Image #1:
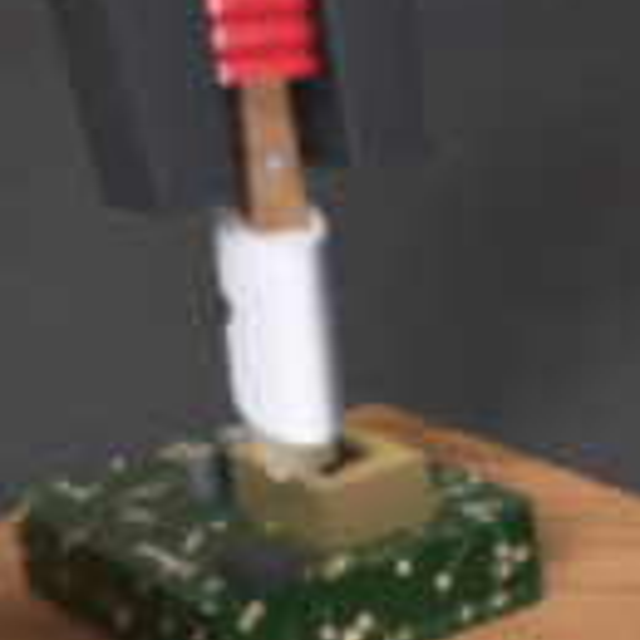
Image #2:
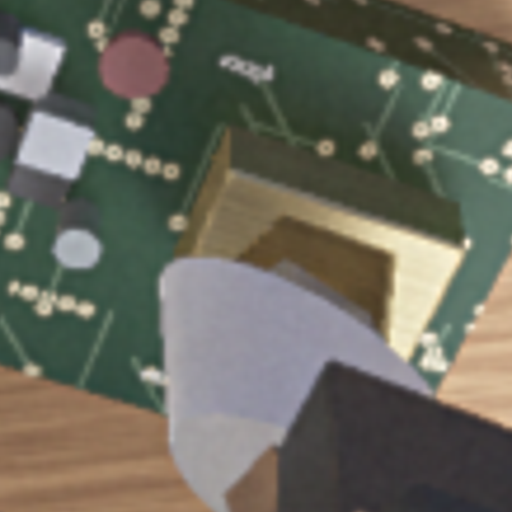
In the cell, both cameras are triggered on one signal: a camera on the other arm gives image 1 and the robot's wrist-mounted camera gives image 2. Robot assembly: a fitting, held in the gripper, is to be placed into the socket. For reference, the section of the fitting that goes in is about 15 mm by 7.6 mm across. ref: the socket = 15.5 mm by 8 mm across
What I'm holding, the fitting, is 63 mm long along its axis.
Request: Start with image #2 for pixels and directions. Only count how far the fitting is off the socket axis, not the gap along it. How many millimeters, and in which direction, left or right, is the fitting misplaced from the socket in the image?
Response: 1.8 mm, left

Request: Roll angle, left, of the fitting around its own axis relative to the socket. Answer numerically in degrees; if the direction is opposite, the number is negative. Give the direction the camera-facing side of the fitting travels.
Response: -18

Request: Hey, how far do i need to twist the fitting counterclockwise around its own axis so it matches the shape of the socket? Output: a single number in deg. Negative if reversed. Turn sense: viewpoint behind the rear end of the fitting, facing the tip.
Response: +18

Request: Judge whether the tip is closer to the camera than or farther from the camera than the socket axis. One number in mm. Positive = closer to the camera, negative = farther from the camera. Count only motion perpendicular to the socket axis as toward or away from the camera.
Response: -3.7
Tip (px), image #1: (293,456)
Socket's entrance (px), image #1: (325,450)
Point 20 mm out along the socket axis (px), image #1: (300,286)
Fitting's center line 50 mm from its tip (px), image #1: (247,28)
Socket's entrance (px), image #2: (319,274)
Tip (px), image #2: (300,314)
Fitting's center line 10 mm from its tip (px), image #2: (310,379)
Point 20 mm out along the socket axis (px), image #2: (327,410)
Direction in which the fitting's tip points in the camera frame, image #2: [-0.10, -0.58, 0.81]
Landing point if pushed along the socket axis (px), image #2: (300,311)
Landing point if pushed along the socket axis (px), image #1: (294,460)

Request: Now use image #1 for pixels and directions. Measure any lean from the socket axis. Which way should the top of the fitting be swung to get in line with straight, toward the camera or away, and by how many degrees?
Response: Away from the camera, 2°

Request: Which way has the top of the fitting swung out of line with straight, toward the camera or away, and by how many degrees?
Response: Toward the camera, 2°
